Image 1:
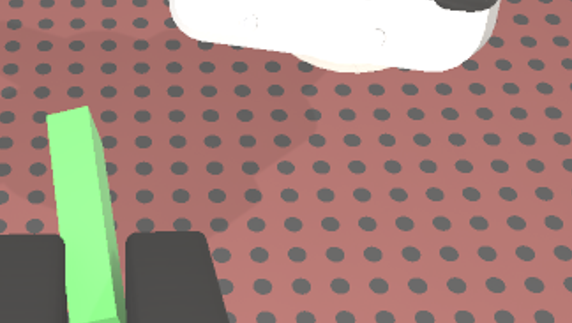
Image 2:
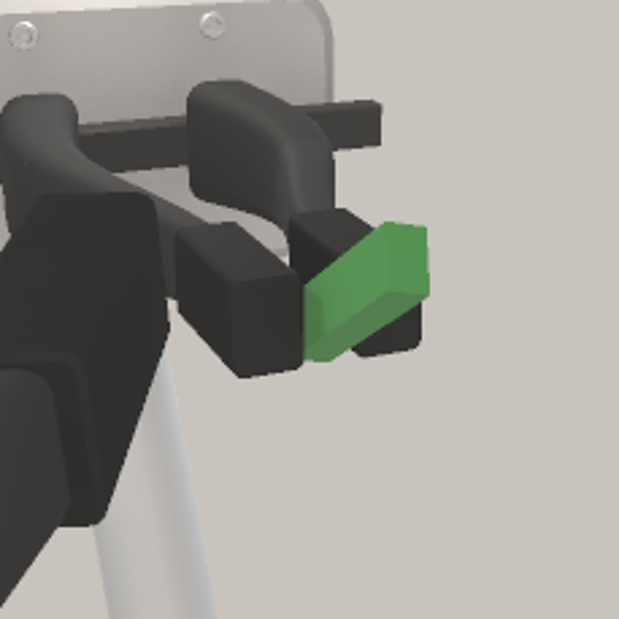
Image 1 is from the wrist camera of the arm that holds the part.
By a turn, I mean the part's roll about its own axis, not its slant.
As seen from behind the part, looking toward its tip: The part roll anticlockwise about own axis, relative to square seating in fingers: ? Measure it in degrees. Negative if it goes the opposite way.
13

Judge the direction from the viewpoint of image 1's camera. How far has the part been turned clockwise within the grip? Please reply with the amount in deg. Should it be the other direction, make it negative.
-13

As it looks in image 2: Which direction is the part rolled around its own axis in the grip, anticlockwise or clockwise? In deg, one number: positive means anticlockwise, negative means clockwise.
-13
